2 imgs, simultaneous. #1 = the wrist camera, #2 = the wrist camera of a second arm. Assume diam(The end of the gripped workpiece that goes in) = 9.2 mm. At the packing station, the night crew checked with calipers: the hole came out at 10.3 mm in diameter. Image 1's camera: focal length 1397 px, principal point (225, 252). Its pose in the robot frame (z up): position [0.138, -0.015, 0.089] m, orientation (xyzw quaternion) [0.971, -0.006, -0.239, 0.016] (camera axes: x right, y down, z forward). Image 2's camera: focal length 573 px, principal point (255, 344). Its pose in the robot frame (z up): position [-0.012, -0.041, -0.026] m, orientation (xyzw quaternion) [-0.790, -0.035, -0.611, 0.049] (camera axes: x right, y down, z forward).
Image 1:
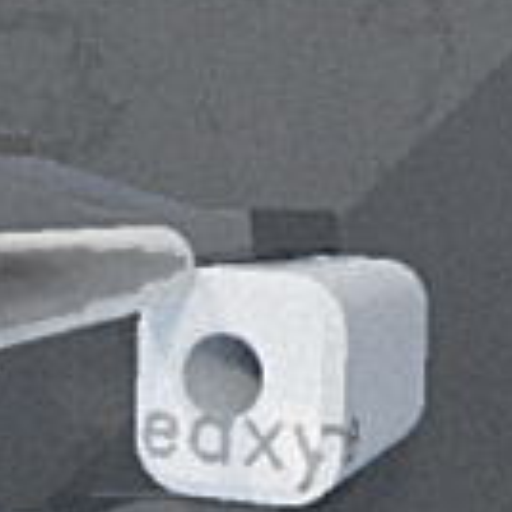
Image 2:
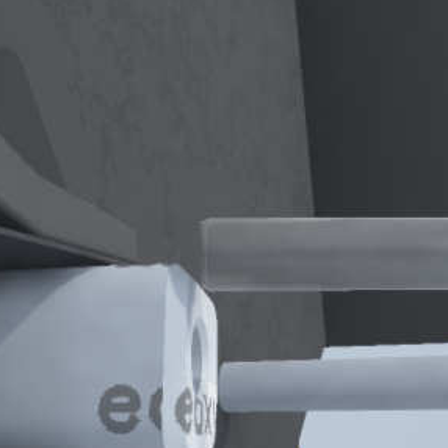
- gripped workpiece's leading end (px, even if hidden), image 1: (157, 265)
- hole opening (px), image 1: (219, 377)
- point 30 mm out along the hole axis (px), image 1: (112, 413)
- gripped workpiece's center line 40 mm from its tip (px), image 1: (35, 284)
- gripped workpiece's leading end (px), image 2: (202, 254)
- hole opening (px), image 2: (200, 360)
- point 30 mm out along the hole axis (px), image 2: (424, 356)
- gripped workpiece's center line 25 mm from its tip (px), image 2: (396, 254)
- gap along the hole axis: 1.6 mm
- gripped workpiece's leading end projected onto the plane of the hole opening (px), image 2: (190, 255)
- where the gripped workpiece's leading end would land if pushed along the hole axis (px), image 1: (162, 265)

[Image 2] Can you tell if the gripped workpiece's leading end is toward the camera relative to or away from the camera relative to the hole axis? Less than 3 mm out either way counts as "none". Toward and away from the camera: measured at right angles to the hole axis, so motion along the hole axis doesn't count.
toward

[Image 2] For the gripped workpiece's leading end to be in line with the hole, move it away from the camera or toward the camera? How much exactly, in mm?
away, 4.3 mm

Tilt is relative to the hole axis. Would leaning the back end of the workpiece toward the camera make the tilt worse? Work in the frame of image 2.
No

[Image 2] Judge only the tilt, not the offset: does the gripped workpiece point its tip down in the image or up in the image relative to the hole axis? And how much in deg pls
up, 1°

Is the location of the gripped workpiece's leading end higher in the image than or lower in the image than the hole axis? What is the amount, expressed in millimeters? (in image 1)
higher, 14.1 mm
